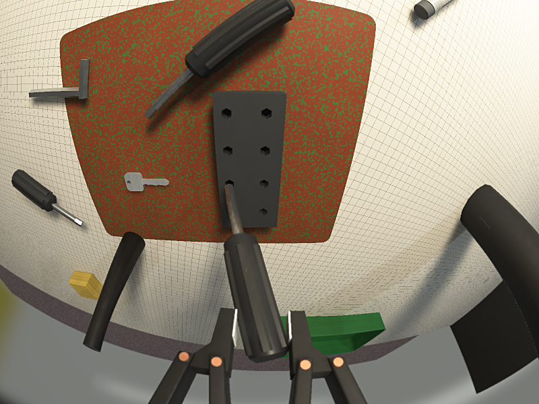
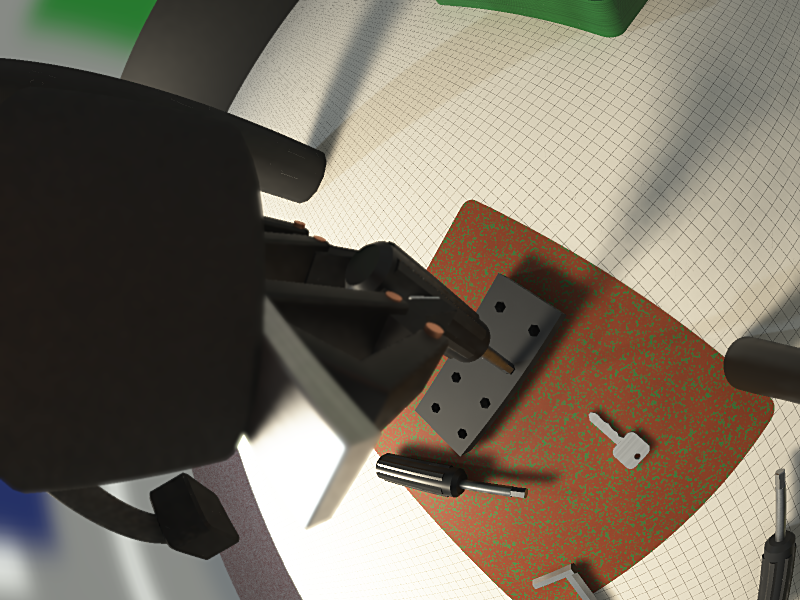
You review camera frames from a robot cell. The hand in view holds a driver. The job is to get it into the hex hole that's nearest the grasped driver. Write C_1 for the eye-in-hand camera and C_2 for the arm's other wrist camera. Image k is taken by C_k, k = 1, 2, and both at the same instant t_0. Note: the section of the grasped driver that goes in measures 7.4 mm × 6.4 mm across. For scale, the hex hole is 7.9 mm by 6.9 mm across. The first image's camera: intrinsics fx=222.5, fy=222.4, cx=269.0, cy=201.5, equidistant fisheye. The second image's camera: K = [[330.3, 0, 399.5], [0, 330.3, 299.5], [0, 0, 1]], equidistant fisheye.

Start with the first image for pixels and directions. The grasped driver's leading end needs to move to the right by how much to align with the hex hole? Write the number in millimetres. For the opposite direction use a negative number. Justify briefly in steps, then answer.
Tip at (228, 186), hex hole at (229, 184)
Gap along the axis ≈ 2.8 mm
Pushed straight in, it lands at (228, 184)
Its miss has a component of 0.6 px to the left
Scale that way ≈ 1.28 px/mm
Offset = 0.6 / 1.28 = 0.5 mm
=> 0.5

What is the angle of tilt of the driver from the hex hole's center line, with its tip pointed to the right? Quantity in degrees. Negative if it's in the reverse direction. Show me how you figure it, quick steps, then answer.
Tip at (228, 186)
50 mm back along its center line: (240, 242)
If it were straight, that would be at (221, 230)
The difference has a component of 21.4 px to the right
At about 1.63 px/mm, that's 21.4 / 1.63 = 13.1 mm
Its back end leans asin(13.1 / 50) = 15° that way, so its tip points to the left
=> -15

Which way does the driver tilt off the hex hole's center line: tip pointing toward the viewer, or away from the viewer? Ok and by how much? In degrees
toward, 12°
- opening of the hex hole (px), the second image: (509, 368)
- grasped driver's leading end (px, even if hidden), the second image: (508, 368)
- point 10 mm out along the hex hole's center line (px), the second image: (503, 369)
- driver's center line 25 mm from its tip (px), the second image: (491, 356)
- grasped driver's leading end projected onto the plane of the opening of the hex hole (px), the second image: (510, 368)
